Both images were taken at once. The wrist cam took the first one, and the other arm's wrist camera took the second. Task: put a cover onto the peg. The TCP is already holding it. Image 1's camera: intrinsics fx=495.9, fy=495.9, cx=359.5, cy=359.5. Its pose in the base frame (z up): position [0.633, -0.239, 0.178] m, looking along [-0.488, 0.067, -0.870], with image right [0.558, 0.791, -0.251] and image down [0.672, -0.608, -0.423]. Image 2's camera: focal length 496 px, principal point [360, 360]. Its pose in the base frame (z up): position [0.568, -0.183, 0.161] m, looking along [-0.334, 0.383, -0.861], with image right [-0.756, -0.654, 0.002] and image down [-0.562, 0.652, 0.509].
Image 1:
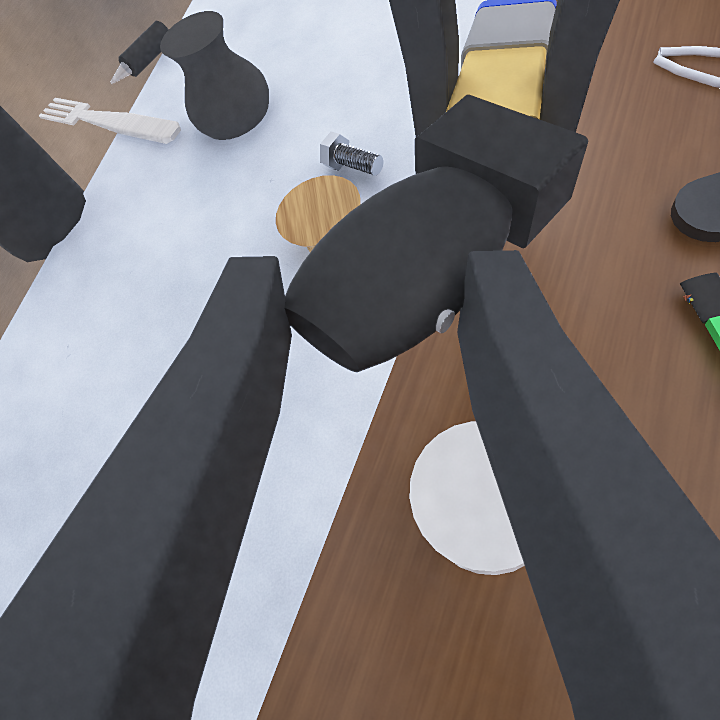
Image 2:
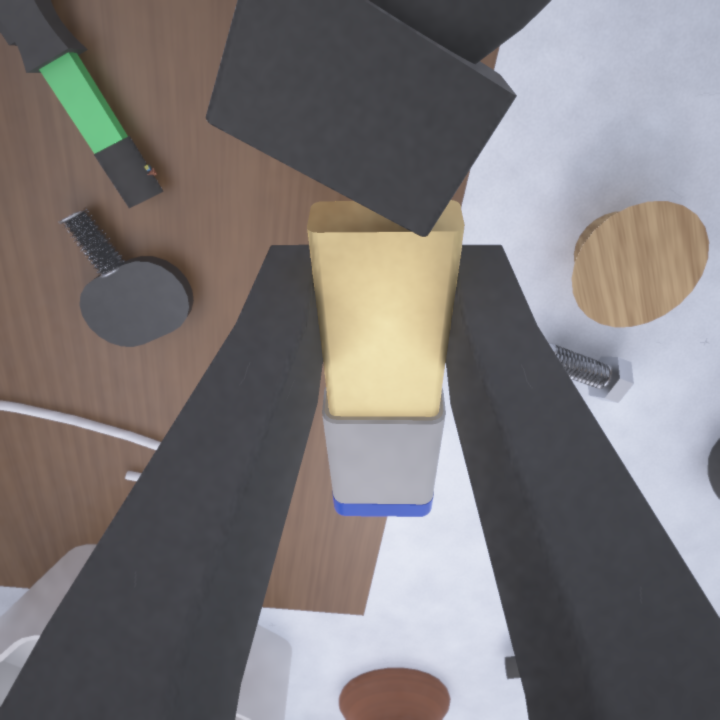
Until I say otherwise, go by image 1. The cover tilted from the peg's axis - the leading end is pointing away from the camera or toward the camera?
toward

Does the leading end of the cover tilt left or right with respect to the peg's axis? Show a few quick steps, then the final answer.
Leading end at [518, 146]
50 mm back along its center line: [379, 280]
If it were straight, that would be at [497, 289]
The difference has a component of 121.7 px left
At about 5.36 px/mm, that's 121.7 / 5.36 = 22.7 mm
Its rear end leans asin(22.7 / 50) = 27° that way, so its leading end points right
Answer: right

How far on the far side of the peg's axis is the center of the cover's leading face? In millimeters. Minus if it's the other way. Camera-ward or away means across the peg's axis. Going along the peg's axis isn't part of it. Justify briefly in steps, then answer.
Image 1: leading end at [518, 146], peg at [488, 135]
Image 2: leading end at [330, 164], peg at [385, 215]
Let g be the gap along the axis, d the offset away from image 1's camera, and s the offset to the right in image 1
s ≈ 7.5 mm
In image 1 it looks 1.4 mm out along the axis: 0.44 g + 0.9 d - 0.05 s = 1.4
In image 2 it looks 6.9 mm out along the axis: 0.86 g + 0.5 d + 0.05 s = 6.9
Solving: g = 9.0 mm, d = -2.4 mm
Answer: -2.4

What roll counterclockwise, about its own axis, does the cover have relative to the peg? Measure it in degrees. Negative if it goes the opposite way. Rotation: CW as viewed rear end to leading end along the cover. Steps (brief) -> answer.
Across its leading end, its midline runs from [463, 125] to [580, 170]
Matched to the peg, that would run from [463, 131] to [581, 164]
So it's rolled about 6° clockwise
Answer: -6

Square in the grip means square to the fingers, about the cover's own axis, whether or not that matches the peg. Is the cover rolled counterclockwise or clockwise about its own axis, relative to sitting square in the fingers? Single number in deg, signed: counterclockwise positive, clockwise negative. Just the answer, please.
7
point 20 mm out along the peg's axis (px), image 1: [478, 177]
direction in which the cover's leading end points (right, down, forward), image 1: [0.66, -0.68, 0.32]
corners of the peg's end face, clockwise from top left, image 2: [311, 201], [459, 199], [466, 231], [305, 232]
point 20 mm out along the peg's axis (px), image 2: [386, 70]
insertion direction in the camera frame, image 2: [0.03, 0.69, 0.72]
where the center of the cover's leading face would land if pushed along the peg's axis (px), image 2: [334, 221]
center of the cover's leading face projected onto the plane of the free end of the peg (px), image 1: [521, 128]

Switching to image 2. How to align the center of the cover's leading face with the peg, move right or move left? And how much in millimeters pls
right, 7.8 mm
